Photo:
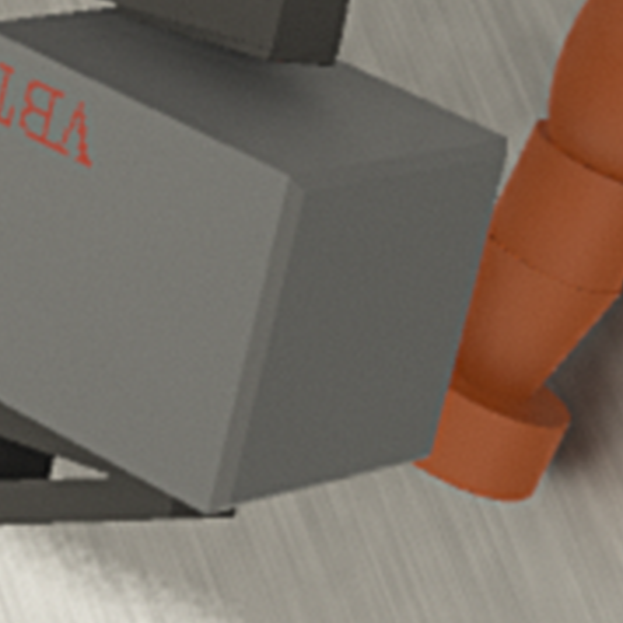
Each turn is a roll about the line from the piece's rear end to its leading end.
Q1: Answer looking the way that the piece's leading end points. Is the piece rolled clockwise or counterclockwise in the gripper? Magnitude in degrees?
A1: clockwise, 9°
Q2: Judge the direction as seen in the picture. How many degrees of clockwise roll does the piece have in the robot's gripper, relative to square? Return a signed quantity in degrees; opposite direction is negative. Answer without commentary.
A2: -9
